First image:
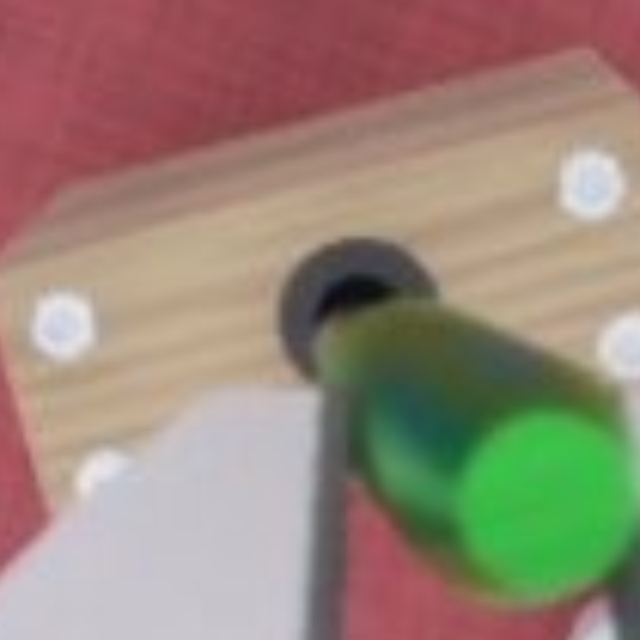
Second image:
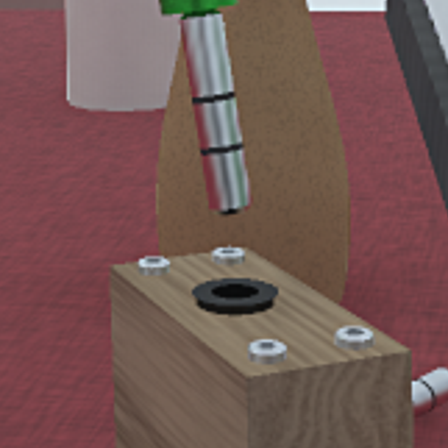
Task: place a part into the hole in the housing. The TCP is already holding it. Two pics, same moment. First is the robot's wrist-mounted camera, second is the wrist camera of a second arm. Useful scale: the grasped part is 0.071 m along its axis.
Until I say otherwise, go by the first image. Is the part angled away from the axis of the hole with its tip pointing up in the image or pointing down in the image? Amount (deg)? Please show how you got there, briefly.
Tip at (357, 348)
50 mm back along its center line: (467, 437)
If it were straight, that would be at (342, 548)
The difference has a component of 107.9 px up in the image
At about 19.1 px/mm, that's 107.9 / 19.1 = 5.6 mm
Its back end leans asin(5.6 / 50) = 6° that way, so its tip points down in the image
So: 6 degrees down
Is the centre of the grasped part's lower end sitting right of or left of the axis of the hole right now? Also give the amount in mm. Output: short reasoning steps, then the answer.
Tip at (357, 348), hole at (360, 319)
Gap along the axis ≈ 11.9 mm
Pushed straight in, it lands at (359, 317)
Its miss has a component of 0.9 px left
Scale that way ≈ 13.03 px/mm
Offset = 0.9 / 13.03 = 0.1 mm
So: 0.1 mm left
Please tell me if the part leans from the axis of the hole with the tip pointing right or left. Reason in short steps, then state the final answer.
Tip at (357, 348)
50 mm back along its center line: (467, 437)
If it were straight, that would be at (342, 548)
The difference has a component of 124.1 px right
At about 19.73 px/mm, that's 124.1 / 19.73 = 6.3 mm
Its back end leans asin(6.3 / 50) = 7° that way, so its tip points left
So: left
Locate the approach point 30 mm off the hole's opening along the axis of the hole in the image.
(354, 408)
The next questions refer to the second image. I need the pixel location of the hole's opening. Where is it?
(235, 291)
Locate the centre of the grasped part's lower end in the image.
(231, 212)
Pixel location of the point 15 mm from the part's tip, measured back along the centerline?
(215, 110)
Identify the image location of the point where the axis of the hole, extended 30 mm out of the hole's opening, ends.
(229, 89)
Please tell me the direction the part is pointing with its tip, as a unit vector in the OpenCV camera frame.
[0.15, 0.99, -0.07]
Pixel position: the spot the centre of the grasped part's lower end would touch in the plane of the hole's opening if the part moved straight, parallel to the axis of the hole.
(234, 291)
